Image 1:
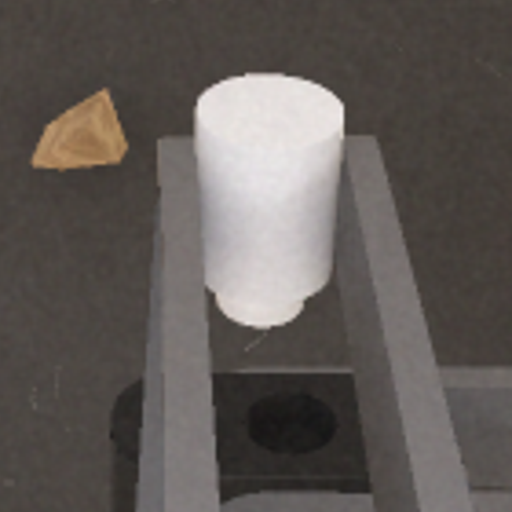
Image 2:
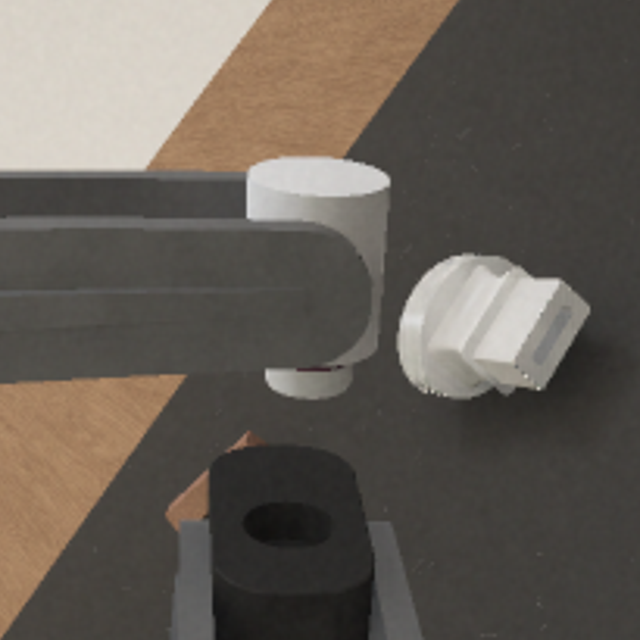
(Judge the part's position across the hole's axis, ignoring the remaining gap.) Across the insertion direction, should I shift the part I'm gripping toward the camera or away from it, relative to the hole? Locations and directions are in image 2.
I should shift it toward the camera.
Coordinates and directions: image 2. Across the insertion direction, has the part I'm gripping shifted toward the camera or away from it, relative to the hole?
It has shifted away from the camera.
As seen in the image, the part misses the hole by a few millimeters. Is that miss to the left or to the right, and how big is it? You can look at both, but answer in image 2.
To the right, 1.6 mm
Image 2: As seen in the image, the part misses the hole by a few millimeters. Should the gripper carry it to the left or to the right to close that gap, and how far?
To the left, 1.6 mm
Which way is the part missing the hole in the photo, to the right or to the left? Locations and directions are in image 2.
It's missing it to the right.
